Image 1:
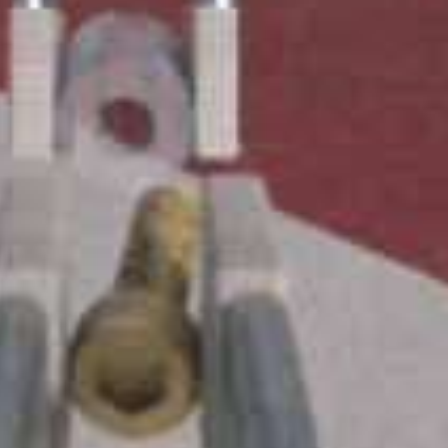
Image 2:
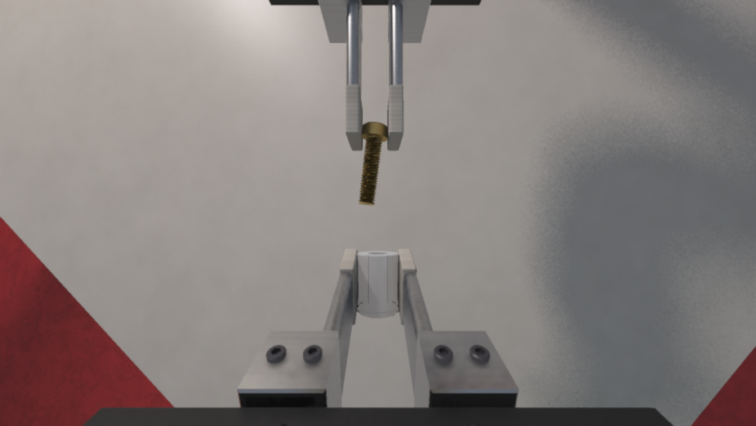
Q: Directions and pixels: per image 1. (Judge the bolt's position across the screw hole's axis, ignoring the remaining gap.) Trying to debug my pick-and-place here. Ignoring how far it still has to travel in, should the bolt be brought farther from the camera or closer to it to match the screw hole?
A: Closer
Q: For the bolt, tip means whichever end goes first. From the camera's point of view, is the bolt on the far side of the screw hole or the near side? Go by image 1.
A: The far side
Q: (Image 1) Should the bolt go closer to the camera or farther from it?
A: Closer
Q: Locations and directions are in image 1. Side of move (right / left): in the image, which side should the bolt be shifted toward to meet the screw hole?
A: Left
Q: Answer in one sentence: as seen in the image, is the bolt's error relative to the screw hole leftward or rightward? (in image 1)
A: Its error is rightward.
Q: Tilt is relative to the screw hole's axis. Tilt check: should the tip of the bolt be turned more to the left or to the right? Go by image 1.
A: left
